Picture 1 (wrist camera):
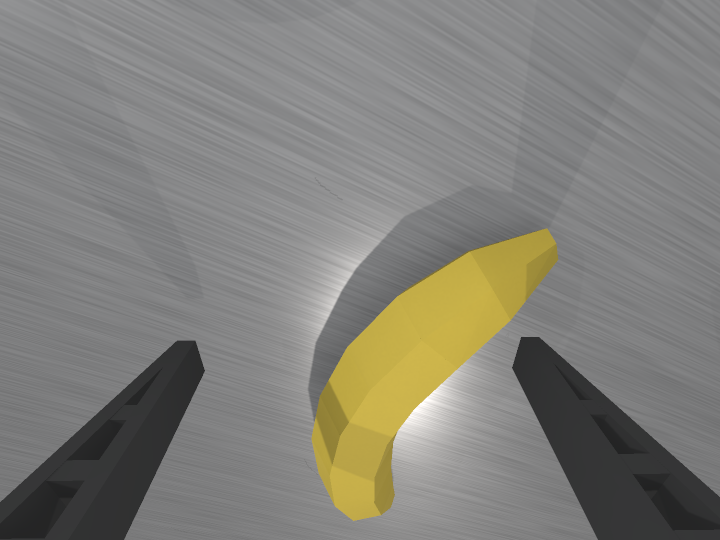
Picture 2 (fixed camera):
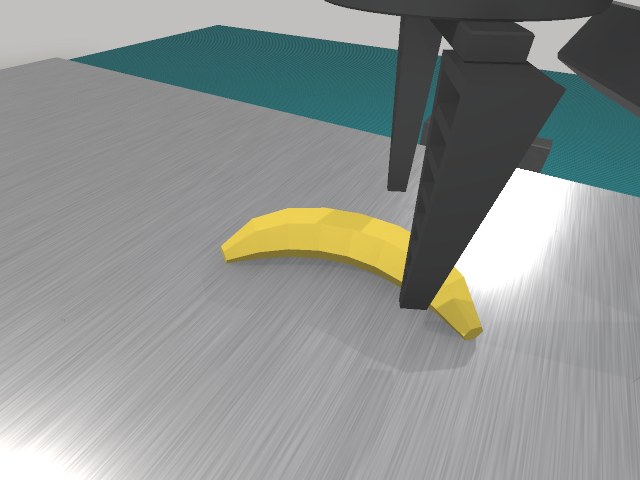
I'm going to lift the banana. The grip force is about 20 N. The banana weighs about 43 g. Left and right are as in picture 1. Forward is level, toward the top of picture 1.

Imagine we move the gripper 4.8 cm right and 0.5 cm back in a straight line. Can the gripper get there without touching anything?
No.
